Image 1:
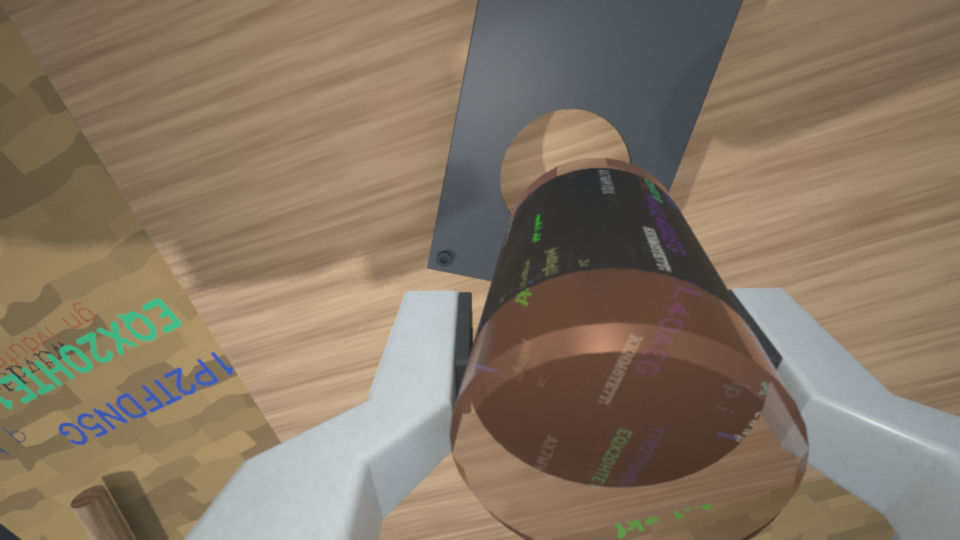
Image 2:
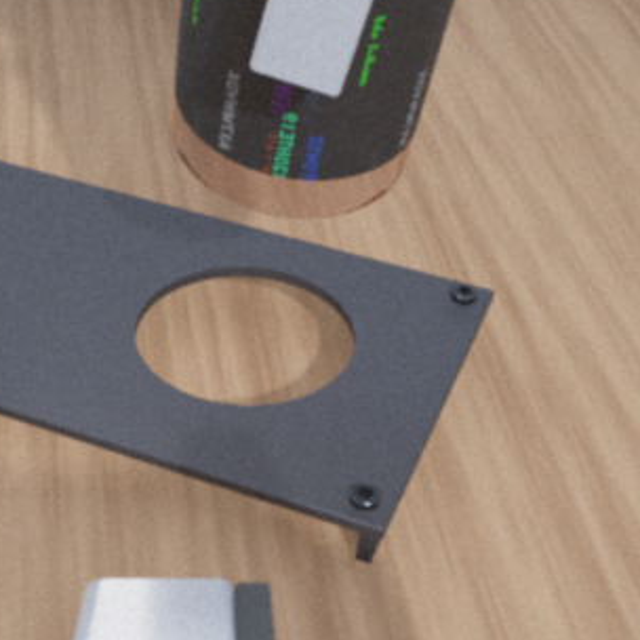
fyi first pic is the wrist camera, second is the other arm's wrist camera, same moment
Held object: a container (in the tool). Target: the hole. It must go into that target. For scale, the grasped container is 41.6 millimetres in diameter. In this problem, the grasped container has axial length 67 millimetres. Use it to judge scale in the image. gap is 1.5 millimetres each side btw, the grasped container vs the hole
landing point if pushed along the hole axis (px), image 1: (562, 196)

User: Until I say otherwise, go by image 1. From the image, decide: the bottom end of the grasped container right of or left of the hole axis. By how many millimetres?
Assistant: left, 1.0 mm

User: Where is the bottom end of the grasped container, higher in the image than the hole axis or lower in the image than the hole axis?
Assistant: lower

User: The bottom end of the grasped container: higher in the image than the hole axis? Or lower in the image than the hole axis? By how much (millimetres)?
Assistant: lower, 6.0 mm
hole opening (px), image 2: (244, 331)

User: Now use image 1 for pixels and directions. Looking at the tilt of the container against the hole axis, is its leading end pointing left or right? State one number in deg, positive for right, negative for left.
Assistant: 10

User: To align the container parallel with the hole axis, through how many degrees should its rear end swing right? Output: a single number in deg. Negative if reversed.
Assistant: 10
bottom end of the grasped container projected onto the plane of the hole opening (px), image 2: (273, 338)
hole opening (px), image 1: (566, 179)
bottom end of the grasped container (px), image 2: (288, 142)
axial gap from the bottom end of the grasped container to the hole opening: 43.6 mm
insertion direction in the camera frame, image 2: [-0.02, 0.69, 0.73]
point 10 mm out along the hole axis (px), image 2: (247, 291)
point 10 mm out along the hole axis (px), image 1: (571, 185)
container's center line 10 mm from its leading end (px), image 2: (297, 95)
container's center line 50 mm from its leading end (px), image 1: (605, 375)
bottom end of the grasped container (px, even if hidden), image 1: (590, 237)

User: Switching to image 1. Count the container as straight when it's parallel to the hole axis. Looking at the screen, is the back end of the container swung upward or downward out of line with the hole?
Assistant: downward

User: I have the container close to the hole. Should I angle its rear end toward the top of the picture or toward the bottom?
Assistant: Top
